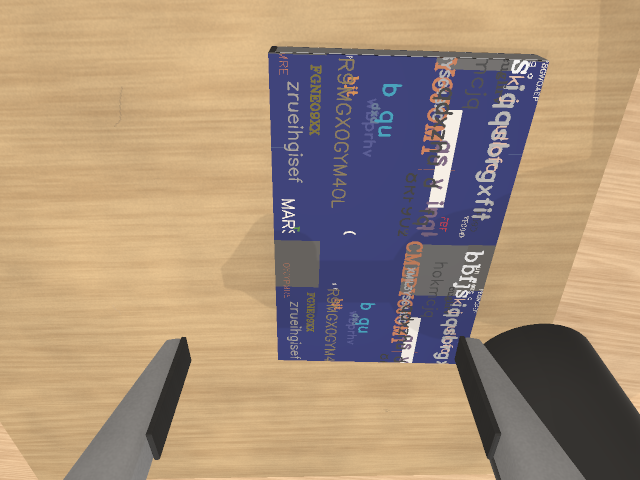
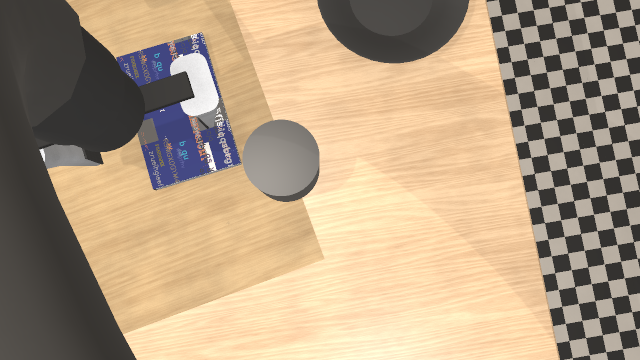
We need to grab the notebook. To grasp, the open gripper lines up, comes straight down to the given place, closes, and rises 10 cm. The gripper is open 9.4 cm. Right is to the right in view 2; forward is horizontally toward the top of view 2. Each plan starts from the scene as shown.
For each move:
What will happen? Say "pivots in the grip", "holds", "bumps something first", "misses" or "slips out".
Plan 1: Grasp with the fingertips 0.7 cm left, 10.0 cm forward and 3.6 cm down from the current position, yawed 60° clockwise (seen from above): bumps something first
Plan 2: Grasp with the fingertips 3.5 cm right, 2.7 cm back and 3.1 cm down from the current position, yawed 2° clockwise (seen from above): bumps something first
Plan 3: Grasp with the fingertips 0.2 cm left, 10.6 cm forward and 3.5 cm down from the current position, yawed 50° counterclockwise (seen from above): bumps something first
